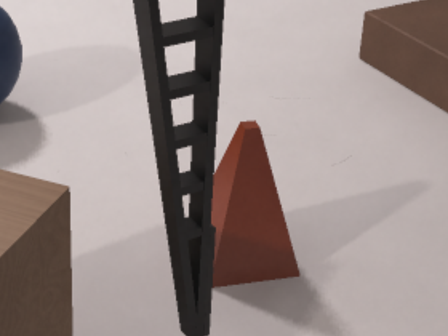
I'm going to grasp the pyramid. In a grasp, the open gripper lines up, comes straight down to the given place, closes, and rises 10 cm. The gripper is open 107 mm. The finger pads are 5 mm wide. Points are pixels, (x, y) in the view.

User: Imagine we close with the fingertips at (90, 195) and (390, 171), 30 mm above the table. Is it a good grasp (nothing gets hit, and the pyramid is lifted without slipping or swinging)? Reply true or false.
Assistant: true
